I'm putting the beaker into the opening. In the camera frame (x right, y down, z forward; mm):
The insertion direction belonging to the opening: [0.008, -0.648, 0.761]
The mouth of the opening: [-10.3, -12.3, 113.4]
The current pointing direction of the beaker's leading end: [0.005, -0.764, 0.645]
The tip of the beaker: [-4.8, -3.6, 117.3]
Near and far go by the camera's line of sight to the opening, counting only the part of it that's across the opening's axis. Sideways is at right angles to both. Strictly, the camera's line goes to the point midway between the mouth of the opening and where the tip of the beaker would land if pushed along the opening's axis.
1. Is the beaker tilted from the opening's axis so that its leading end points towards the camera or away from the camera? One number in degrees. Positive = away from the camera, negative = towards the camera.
-9

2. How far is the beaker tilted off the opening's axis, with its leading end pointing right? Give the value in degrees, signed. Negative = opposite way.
-1

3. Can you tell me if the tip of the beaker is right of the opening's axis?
Yes

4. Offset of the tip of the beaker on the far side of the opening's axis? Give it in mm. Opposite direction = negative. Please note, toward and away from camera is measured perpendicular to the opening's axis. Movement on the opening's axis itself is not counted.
+8
